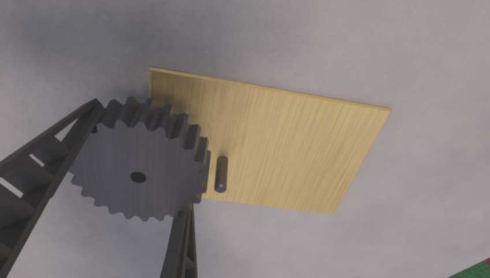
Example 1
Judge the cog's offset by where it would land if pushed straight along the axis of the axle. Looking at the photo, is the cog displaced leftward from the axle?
Yes
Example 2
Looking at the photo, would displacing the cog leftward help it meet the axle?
No
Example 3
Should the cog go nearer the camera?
No
